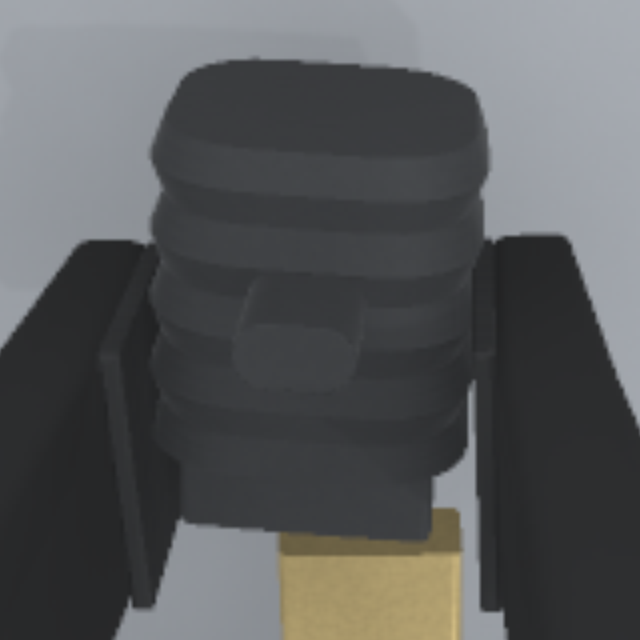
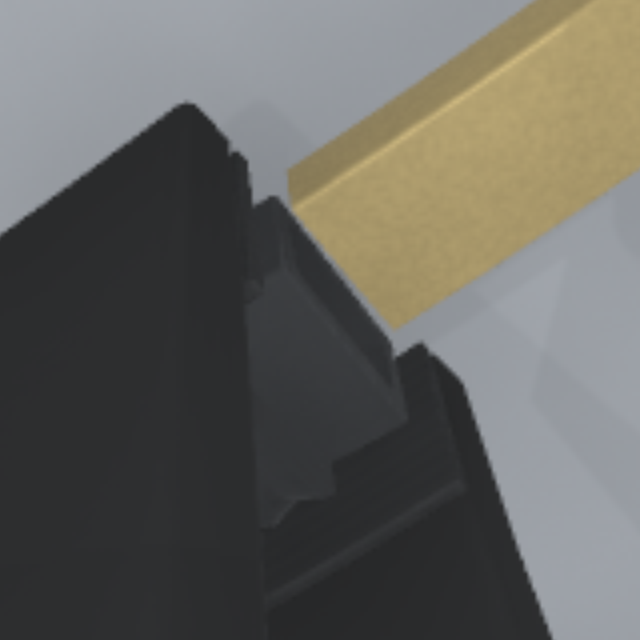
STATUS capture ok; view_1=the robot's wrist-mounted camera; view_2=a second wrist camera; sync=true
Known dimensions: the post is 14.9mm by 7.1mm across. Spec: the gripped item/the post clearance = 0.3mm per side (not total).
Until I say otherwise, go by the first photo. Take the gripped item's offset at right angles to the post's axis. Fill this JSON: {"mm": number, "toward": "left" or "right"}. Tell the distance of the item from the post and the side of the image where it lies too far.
{"mm": 4.8, "toward": "left"}
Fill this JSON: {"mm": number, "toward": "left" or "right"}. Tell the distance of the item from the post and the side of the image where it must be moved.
{"mm": 4.8, "toward": "right"}
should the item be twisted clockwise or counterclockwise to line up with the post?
counterclockwise
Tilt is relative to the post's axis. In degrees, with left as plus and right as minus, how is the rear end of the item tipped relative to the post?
-3°
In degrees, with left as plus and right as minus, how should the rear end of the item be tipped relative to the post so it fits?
+3°
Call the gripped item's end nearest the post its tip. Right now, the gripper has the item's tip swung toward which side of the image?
Left
